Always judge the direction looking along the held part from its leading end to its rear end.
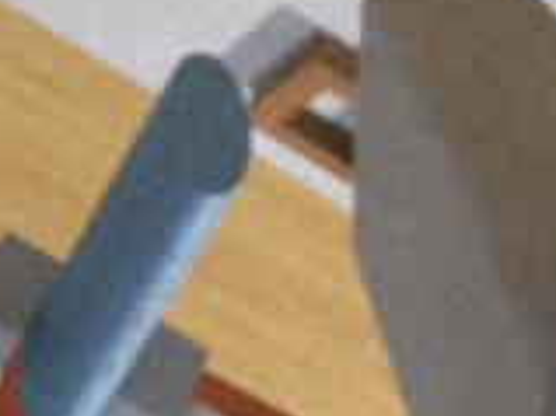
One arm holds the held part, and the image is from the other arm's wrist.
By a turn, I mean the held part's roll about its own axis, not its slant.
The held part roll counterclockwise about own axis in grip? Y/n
yes
